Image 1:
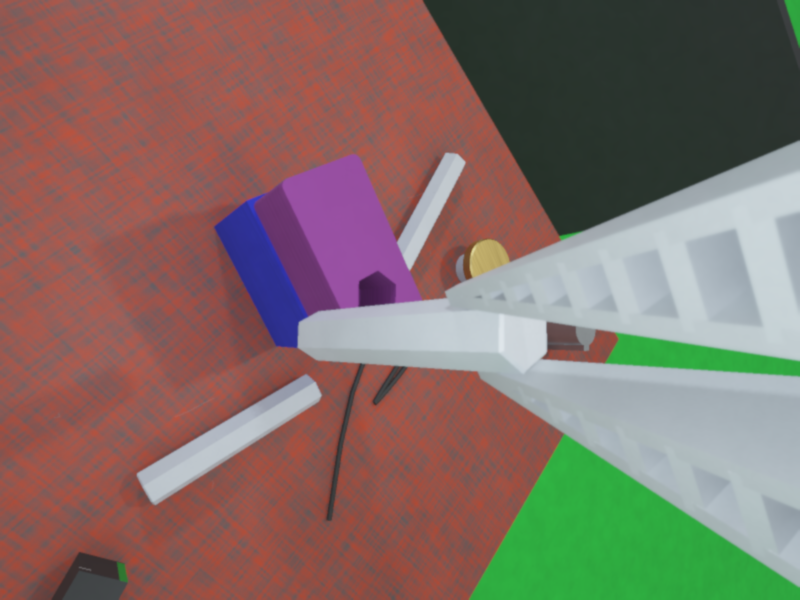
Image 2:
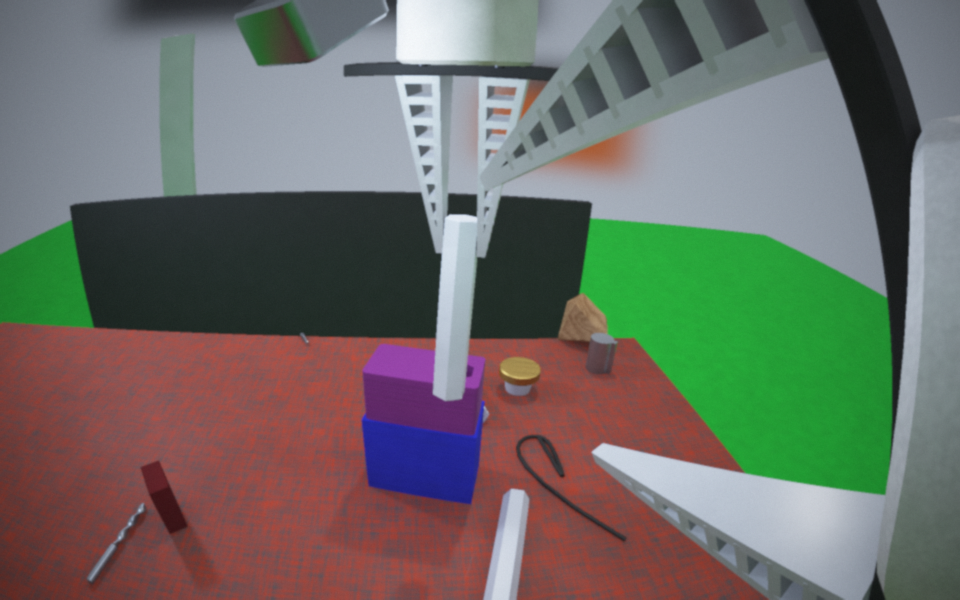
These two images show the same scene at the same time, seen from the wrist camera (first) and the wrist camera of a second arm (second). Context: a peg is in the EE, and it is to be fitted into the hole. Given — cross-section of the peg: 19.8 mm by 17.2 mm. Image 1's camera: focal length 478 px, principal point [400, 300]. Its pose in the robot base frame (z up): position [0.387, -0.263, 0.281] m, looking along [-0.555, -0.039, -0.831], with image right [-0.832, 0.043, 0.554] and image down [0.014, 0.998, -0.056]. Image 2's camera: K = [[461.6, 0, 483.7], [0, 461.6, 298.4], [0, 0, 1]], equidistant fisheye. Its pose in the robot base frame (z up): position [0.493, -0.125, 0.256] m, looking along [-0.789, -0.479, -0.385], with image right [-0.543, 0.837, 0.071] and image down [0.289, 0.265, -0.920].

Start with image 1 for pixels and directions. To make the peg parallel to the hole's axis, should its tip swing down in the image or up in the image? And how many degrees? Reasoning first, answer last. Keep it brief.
Tip at [316, 335]
50 mm back along its center line: [388, 334]
If it were straight, that would be at [380, 336]
The difference has a component of 1.3 px up in the image
At about 3.08 px/mm, that's 1.3 / 3.08 = 0.4 mm
Its tail end leans asin(0.4 / 50) = 0° that way
Final answer: 0 degrees
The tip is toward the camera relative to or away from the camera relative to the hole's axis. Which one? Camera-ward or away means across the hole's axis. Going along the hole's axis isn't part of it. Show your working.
Image 1: tip at [316, 335], hole at [377, 295]
Image 2: tip at [448, 393], hole at [458, 370]
Let g be the gap along the axis, d the offset away from image 1's camera, and s the offset downward in image 1
s ≈ 15.8 mm
In image 1 it looks -26.8 mm out along the axis: 0.52 g + 0.85 d - 0.06 s = -26.8
In image 2 it looks -14.4 mm out along the axis: 0.85 g + 0.44 d - 0.28 s = -14.4
Solving: g = 5.9 mm, d = -34.0 mm
Final answer: toward
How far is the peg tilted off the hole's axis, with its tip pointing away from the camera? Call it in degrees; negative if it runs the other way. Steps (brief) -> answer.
If it were straight, the peg would be seen about 24° from end-on
It's seen about 28° from end-on
Its tail end leans 28 - 24 = 4° away from the camera, so its tip points toward the camera
Final answer: -4
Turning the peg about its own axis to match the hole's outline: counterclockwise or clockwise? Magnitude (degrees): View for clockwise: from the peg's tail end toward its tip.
1 degree counterclockwise
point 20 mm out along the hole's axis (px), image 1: [401, 292]
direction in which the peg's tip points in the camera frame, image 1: [-0.61, 0.07, 0.79]
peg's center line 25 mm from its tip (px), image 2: [451, 356]
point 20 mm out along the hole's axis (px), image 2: [459, 344]
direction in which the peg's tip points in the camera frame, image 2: [-0.10, 0.94, 0.33]
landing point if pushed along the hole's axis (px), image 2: [448, 401]
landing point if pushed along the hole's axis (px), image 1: [311, 335]
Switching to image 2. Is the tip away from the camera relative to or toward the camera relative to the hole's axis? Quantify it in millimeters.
37.0 mm toward
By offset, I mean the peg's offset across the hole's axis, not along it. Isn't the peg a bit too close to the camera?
Yes
